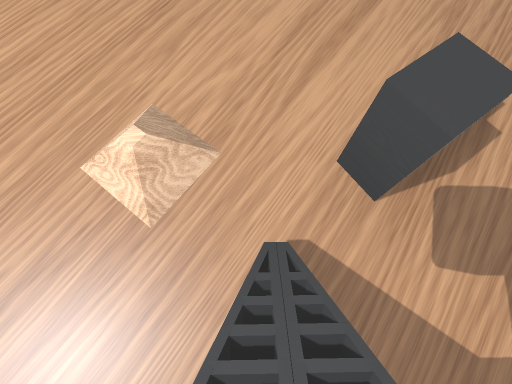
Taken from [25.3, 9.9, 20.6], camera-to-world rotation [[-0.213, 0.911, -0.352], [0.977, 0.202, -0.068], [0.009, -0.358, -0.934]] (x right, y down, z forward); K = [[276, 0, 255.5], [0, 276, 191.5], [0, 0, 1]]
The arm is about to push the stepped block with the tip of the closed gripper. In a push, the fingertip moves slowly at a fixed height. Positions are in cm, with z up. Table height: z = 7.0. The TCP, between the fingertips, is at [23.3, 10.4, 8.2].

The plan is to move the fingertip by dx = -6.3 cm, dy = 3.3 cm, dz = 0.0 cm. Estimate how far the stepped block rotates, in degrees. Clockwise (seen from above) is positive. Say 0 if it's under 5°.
10

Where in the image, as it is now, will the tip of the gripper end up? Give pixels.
[362, 146]

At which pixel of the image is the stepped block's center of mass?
[419, 125]

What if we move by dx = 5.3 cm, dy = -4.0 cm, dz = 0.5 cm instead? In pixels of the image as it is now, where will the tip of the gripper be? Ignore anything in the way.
[143, 372]
